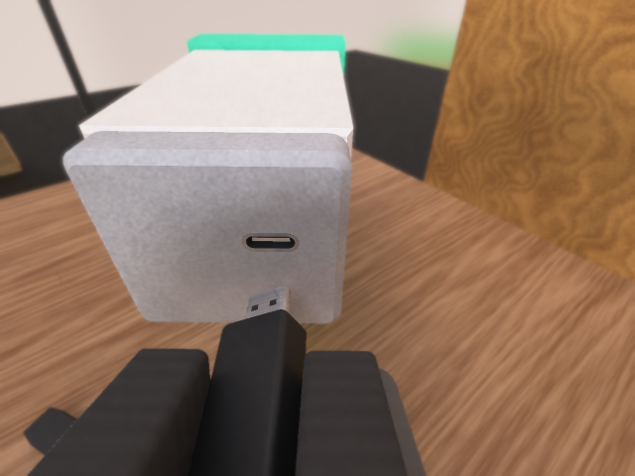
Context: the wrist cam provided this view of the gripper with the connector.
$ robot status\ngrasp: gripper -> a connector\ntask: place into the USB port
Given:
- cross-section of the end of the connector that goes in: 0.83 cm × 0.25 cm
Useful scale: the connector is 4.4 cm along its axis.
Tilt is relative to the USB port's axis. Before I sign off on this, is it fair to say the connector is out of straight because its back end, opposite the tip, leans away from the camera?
Yes
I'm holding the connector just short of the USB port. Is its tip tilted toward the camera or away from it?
Toward the camera.
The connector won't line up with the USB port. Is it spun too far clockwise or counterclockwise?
It's spun 26° too far counterclockwise.
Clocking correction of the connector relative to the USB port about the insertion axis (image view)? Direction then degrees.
CW 26 deg
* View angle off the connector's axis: 54 degrees
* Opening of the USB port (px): (270, 242)
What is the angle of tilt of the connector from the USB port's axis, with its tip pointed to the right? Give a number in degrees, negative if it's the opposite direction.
-1
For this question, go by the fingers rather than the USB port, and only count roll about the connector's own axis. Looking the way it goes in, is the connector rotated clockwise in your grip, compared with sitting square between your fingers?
No
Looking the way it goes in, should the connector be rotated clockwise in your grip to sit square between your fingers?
Yes
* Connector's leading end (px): (269, 293)
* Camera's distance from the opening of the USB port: 5.9 cm
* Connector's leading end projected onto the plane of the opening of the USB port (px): (272, 276)
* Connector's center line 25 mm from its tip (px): (248, 454)
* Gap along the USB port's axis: 4.2 mm
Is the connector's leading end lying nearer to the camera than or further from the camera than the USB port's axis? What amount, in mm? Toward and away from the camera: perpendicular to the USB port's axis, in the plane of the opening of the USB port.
Further, 8.4 mm
